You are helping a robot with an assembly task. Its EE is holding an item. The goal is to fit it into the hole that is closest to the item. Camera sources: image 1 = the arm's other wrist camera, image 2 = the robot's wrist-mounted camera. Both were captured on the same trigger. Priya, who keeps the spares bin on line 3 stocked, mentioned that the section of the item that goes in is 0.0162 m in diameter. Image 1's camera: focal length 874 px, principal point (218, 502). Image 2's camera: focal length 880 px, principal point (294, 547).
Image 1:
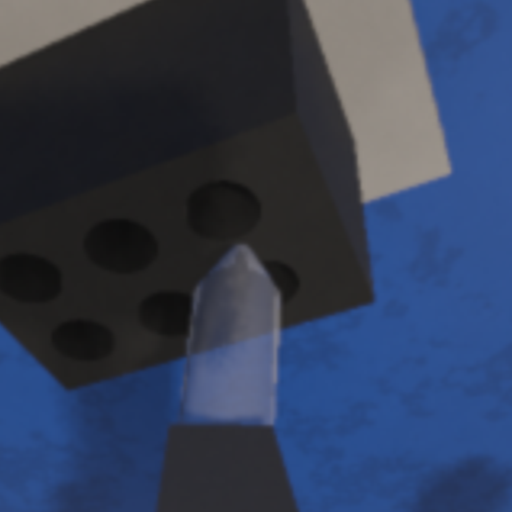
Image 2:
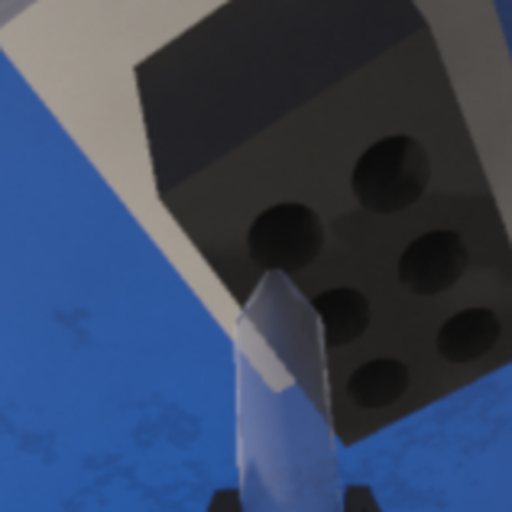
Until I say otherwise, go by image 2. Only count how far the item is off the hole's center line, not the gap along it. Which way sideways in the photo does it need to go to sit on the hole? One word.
right

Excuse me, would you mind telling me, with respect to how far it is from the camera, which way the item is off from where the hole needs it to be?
Too near the camera

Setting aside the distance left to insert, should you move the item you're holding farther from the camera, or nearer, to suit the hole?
Farther

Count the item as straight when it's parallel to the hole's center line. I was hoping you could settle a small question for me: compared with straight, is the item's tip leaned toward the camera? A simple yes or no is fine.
Yes

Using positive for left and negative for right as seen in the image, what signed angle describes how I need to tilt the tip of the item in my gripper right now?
8.9°

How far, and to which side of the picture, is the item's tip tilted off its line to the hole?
8.9° to the right
